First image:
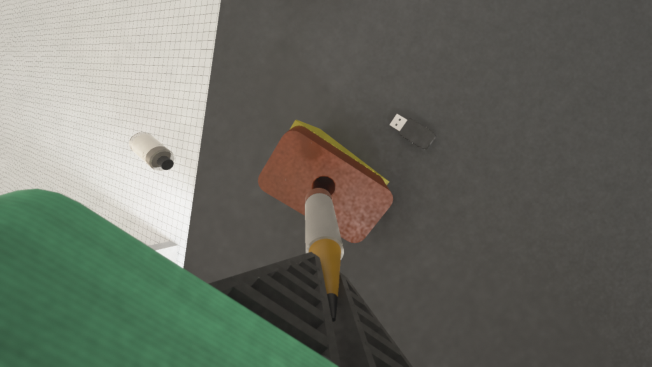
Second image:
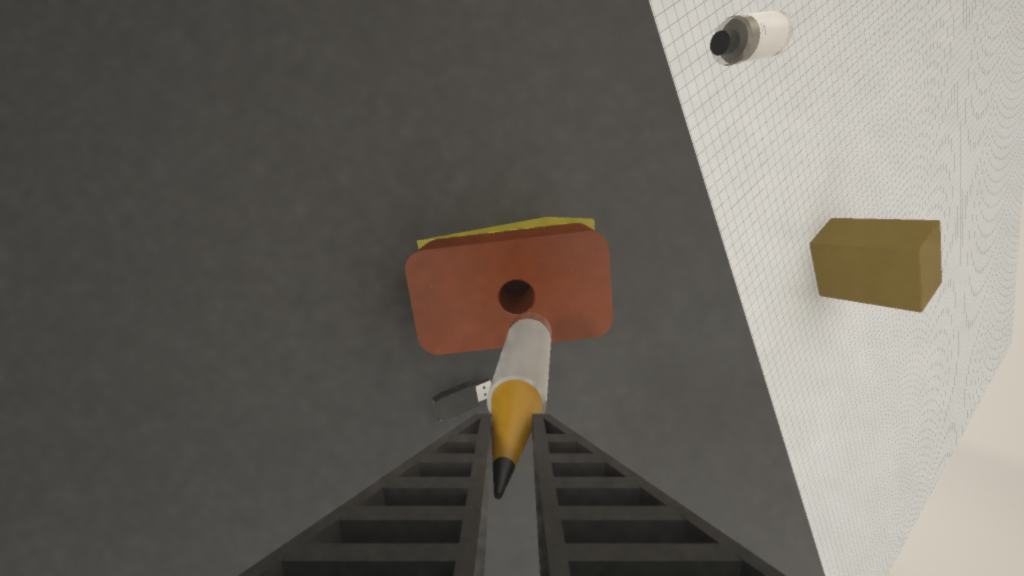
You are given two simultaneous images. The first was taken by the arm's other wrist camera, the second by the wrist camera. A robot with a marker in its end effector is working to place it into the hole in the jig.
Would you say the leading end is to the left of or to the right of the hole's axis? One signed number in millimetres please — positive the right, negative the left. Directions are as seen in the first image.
-3.1
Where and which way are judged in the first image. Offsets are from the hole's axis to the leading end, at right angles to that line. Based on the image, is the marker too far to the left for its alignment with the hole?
Yes
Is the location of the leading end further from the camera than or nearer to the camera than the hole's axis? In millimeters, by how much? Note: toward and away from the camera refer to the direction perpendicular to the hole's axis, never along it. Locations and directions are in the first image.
5.3 mm nearer
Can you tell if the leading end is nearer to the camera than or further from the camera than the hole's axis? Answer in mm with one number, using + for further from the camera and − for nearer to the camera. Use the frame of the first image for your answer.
-5.3
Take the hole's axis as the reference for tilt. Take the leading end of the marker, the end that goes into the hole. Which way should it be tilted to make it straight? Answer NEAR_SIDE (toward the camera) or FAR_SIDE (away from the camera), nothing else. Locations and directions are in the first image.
FAR_SIDE
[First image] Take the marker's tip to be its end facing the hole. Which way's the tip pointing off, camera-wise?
Toward the camera.
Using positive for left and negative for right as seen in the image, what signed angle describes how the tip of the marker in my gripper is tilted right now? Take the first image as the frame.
6°
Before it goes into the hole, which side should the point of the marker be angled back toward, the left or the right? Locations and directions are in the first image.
It should be angled back toward the right.
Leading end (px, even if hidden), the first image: [318, 199]
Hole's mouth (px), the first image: [323, 187]
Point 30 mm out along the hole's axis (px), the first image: [322, 201]
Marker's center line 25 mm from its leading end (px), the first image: [320, 218]
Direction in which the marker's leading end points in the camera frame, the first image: [-0.08, -0.37, 0.92]
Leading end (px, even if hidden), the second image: [530, 330]
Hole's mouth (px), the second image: [516, 297]
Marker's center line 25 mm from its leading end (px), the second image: [525, 356]
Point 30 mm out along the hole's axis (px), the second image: [517, 316]
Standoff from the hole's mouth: 40.6 mm
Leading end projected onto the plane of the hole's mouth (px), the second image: [527, 302]
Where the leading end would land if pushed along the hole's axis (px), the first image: [320, 180]
